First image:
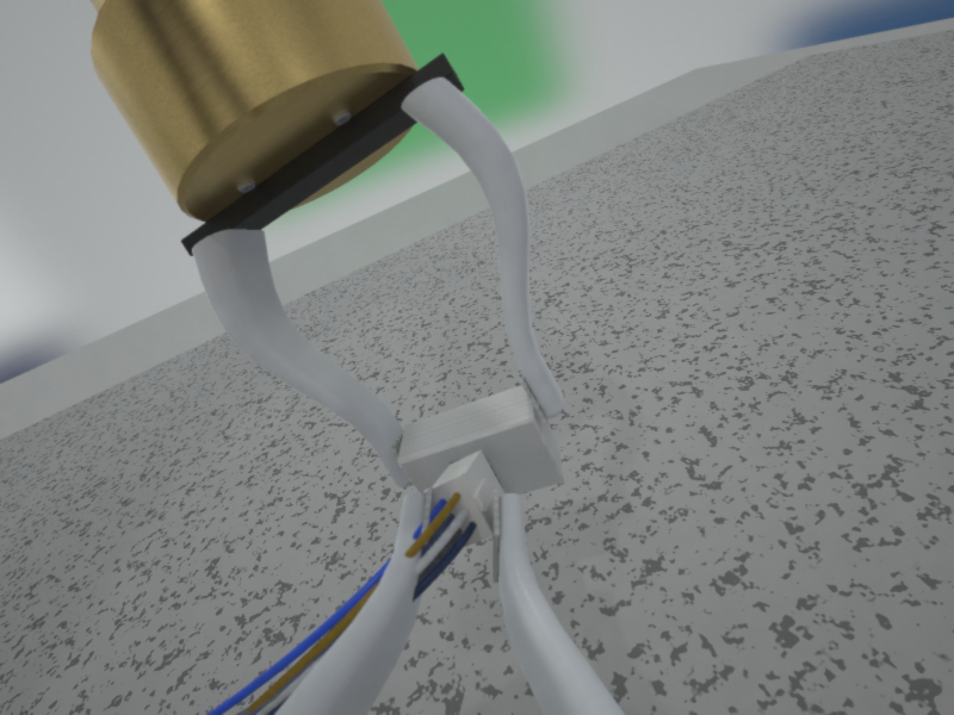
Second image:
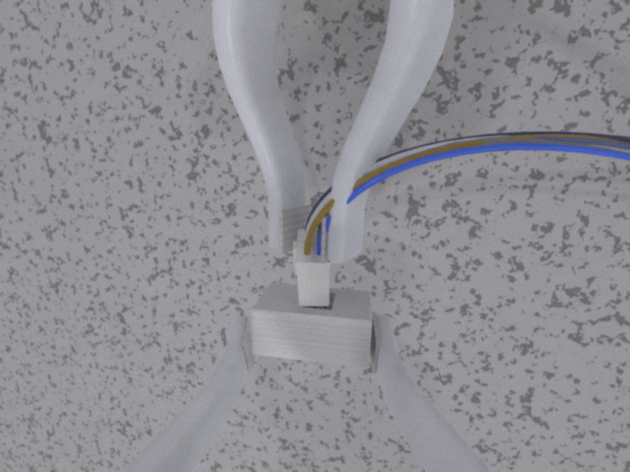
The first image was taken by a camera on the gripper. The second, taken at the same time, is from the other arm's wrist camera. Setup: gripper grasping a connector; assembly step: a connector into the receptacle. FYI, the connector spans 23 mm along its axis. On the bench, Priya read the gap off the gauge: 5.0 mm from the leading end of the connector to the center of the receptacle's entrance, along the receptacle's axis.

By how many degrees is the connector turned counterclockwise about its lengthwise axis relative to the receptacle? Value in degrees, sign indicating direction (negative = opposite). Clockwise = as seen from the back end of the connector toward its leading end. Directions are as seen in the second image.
8.1
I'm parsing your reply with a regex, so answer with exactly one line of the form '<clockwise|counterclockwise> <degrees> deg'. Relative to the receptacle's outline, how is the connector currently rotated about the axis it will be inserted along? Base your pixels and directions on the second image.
counterclockwise 8.1 deg
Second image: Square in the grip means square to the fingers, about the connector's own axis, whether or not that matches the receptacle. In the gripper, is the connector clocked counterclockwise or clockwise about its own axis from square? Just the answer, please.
counterclockwise
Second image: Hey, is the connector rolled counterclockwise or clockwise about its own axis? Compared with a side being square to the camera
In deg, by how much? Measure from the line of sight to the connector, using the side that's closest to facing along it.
clockwise, 1.8°
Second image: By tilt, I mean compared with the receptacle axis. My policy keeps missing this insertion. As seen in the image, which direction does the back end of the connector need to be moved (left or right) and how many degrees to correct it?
Right, 1.6 degrees
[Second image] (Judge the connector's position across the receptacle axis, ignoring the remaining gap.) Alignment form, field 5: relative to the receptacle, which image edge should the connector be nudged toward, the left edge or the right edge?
Right edge
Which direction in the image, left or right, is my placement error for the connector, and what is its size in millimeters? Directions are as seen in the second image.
Left, 2 mm
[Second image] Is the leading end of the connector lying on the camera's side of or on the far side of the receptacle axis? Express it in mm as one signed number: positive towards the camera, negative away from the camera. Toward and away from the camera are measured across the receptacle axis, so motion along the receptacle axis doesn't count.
2
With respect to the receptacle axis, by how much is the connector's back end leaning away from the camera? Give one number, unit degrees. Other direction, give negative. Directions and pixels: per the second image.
-26.3
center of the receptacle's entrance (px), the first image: (476, 475)
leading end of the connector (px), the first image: (478, 479)
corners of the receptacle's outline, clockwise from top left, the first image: (448, 463), (483, 452), (503, 487), (470, 497)
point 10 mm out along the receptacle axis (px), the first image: (476, 500)
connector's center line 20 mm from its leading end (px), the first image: (461, 508)
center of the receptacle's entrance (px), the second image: (319, 299)
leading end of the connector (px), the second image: (314, 290)
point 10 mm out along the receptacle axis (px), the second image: (320, 275)
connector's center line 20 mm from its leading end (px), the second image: (313, 251)
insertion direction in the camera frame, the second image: [-0.03, 0.97, 0.24]
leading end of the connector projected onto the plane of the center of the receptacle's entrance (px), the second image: (314, 302)
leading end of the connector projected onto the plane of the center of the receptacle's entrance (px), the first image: (478, 467)
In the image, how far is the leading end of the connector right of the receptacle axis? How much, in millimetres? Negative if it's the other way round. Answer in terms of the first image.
1
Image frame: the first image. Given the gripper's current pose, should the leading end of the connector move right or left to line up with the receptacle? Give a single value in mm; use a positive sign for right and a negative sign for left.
-1
